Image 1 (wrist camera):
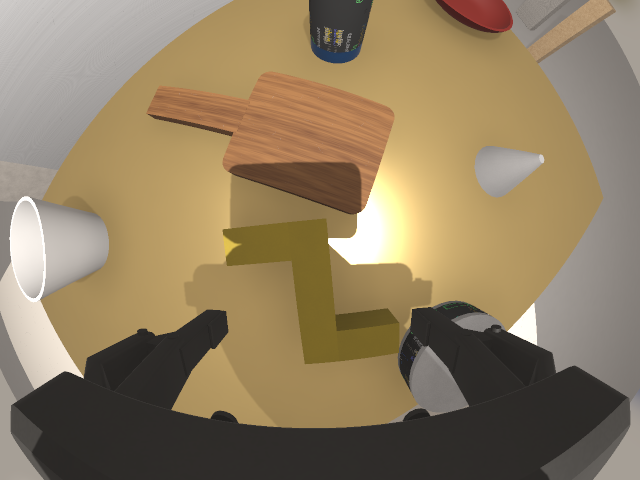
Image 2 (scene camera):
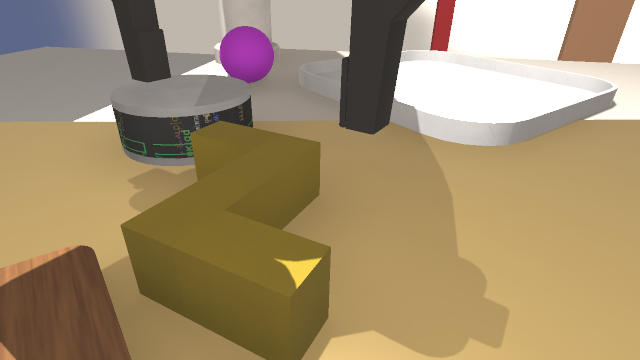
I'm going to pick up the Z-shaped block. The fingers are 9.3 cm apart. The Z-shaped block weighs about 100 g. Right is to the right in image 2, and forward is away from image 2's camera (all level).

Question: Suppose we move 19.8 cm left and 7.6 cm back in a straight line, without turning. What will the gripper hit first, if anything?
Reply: Nothing
